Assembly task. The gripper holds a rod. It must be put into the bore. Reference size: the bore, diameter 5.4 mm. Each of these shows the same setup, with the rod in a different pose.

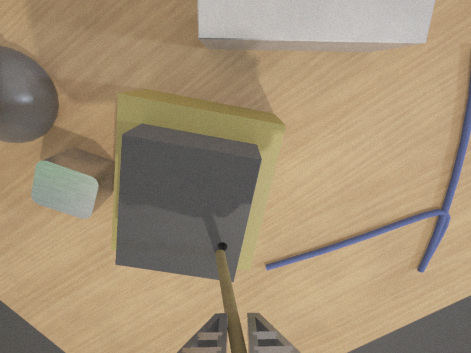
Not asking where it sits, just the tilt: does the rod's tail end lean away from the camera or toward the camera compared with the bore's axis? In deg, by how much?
3 deg toward
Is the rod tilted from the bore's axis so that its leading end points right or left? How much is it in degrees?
9 deg left
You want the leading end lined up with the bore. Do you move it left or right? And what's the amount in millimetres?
0.9 mm right
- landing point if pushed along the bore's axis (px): (220, 252)
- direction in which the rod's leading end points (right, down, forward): [-0.16, -0.30, 0.94]
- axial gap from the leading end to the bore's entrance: 1.3 mm

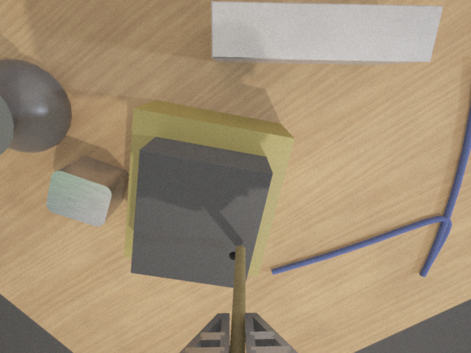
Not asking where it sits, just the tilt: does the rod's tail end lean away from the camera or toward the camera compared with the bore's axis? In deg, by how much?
0 deg
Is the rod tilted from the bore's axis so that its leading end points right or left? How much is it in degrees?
2 deg right
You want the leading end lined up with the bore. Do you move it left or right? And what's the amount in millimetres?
3.6 mm left
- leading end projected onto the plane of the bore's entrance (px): (240, 245)
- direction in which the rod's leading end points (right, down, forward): [0.03, -0.35, 0.94]
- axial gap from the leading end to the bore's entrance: 4.1 mm

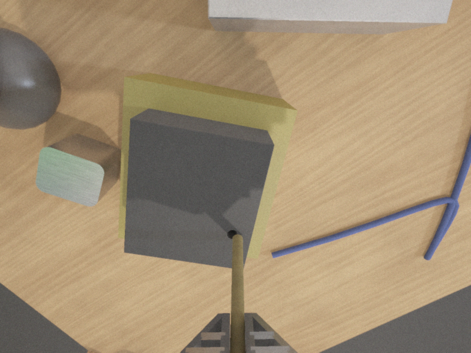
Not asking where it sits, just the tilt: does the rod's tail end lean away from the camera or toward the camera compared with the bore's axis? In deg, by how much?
7 deg away
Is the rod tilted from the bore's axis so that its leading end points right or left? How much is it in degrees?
1 deg right
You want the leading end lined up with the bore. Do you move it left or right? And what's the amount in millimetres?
2.6 mm left
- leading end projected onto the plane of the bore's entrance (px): (237, 236)
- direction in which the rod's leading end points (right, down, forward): [0.01, -0.49, 0.87]
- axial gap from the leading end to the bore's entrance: 1.5 mm

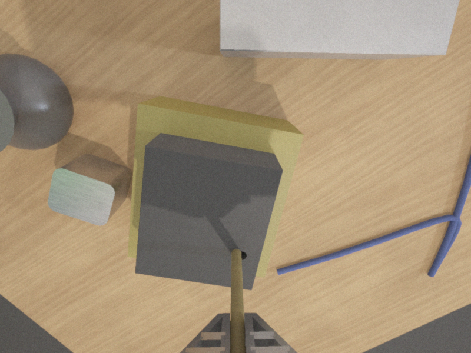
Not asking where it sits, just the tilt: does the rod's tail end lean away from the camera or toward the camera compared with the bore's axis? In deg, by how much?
3 deg toward
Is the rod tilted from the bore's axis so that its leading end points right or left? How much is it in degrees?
0 deg
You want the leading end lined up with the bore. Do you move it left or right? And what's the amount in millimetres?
2.6 mm right
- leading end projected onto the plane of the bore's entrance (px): (236, 252)
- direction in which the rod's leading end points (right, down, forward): [-0.01, -0.31, 0.95]
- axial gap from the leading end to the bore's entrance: 0.3 mm
